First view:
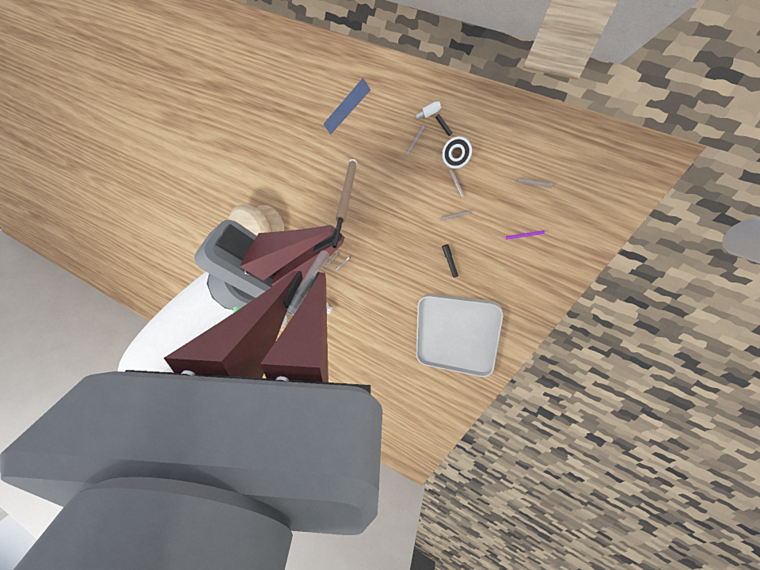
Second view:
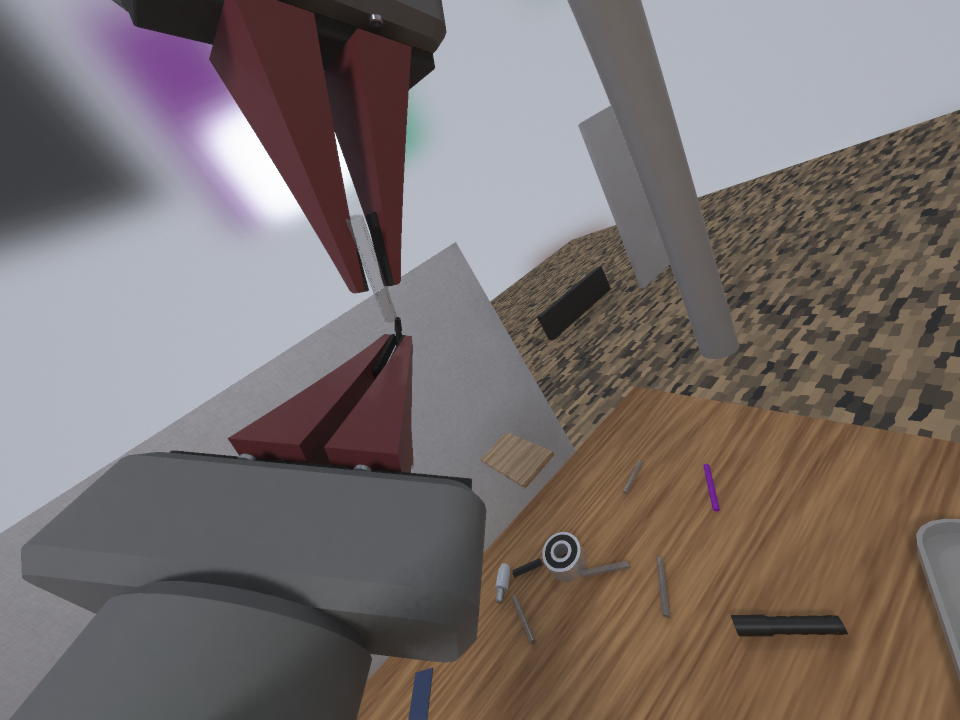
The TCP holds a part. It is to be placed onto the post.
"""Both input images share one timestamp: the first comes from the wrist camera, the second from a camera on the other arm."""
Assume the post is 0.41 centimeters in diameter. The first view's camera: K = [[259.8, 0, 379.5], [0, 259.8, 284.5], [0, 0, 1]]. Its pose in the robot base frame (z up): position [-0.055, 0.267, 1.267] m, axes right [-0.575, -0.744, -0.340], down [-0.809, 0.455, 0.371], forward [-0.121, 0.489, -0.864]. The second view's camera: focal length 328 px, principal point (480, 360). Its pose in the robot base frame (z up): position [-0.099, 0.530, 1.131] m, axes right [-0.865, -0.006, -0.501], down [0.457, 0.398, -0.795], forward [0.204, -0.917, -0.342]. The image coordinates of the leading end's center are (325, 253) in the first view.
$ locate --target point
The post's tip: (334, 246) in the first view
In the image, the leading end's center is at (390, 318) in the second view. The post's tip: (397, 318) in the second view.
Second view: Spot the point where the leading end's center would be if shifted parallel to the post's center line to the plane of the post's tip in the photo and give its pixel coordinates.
(391, 324)
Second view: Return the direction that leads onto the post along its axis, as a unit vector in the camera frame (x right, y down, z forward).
[-0.06, 0.86, 0.51]
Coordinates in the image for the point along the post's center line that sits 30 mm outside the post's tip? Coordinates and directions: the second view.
(393, 259)
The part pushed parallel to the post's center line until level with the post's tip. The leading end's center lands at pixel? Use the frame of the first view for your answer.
(326, 250)
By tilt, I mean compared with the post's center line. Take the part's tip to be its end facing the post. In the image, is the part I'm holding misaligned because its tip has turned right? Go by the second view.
Yes
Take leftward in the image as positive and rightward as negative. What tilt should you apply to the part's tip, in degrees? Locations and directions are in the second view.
12°
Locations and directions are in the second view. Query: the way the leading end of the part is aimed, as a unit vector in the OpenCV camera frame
[0.09, 0.70, 0.71]
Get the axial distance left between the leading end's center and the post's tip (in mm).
3.1 mm
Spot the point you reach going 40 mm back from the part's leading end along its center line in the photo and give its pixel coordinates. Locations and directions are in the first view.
(296, 300)
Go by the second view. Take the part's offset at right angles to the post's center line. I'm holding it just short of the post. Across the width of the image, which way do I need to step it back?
To the right.
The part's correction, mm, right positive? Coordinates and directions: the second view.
3.3 mm
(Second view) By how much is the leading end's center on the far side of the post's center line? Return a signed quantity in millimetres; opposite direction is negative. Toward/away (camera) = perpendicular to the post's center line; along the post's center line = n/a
-6.8
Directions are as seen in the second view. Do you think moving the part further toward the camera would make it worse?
Yes
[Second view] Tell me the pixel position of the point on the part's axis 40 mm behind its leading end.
(362, 240)
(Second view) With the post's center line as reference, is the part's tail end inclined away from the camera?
No
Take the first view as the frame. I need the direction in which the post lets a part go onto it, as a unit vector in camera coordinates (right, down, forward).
[0.06, -0.81, 0.59]
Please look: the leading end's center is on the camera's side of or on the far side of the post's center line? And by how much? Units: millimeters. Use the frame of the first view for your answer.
Far side, 5.7 mm
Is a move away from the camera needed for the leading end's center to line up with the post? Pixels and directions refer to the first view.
No
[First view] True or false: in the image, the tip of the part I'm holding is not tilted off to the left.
True
